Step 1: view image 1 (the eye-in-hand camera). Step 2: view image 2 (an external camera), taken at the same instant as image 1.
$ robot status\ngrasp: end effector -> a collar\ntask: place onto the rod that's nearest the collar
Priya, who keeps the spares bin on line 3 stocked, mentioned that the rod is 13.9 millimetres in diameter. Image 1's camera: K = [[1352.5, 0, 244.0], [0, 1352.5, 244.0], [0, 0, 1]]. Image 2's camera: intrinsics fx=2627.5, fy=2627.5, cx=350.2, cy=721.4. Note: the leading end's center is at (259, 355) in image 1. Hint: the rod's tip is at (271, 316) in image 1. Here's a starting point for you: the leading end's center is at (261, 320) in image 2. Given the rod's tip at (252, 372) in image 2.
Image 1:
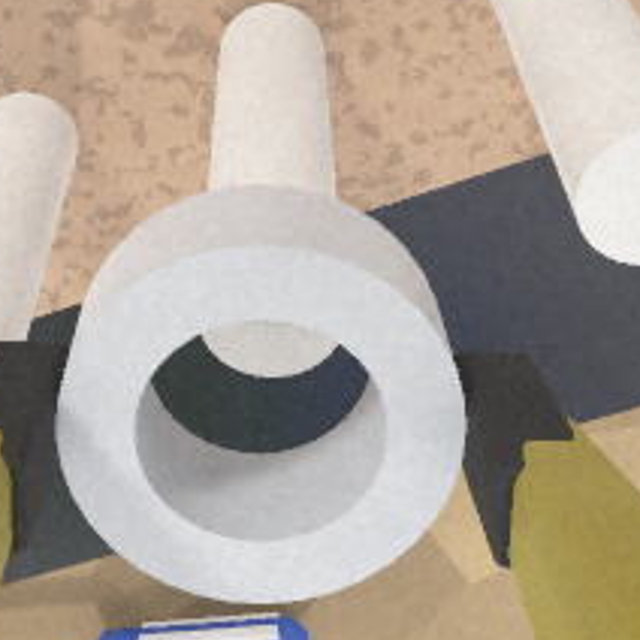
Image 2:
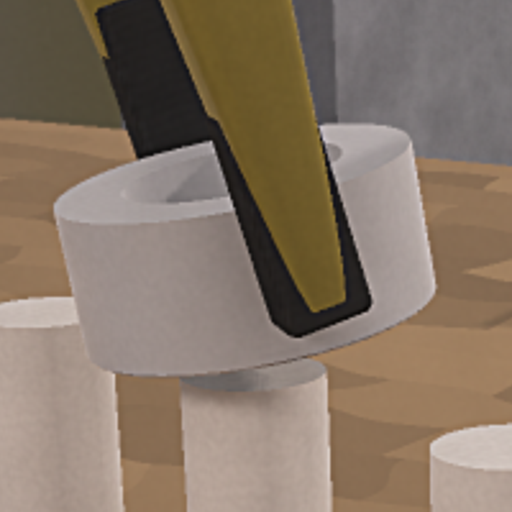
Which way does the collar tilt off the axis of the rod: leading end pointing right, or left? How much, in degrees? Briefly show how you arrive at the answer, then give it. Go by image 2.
Leading end at (261, 320)
10 mm back along its center line: (240, 215)
If it were straight, that would be at (256, 212)
The difference has a component of 15.9 px left
At about 10.92 px/mm, that's 15.9 / 10.92 = 1.5 mm
Its rear end leans asin(1.5 / 10) = 9° that way, so its leading end points right
Answer: 9° right
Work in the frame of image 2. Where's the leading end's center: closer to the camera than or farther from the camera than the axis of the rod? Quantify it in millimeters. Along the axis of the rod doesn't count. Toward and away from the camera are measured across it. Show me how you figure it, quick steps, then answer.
Image 2: leading end at (261, 320), rod at (252, 372)
Image 1: leading end at (259, 355), rod at (271, 316)
Let g be the gap along the axis, d the offset away from image 2's camera, and s the offset to the right in image 2
s ≈ 1.0 mm
In image 2 it looks 4.8 mm out along the axis: 0.97 g + 0.25 d = 4.8
In image 1 it looks -1.1 mm across the axis (right is positive): 0.96 d - 0.28 s = -1.1
Solving: g = 5.2 mm, d = -0.9 mm
Answer: 0.9 mm closer
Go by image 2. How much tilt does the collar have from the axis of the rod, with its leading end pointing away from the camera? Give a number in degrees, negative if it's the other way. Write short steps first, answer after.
Leading end at (261, 320)
10 mm back along its center line: (240, 215)
If it were straight, that would be at (256, 212)
The difference has a component of 0.5 px closer to the camera
At about 2.11 px/mm, that's 0.5 / 2.11 = 0.2 mm
Its rear end leans asin(0.2 / 10) = 1° that way, so its leading end points farther from the camera
Answer: +1
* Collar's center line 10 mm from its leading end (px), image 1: (260, 410)
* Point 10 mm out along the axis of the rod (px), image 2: (247, 266)
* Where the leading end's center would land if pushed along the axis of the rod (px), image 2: (263, 374)
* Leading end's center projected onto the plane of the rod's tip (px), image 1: (260, 323)
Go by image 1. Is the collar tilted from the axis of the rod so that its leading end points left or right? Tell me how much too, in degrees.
1° left
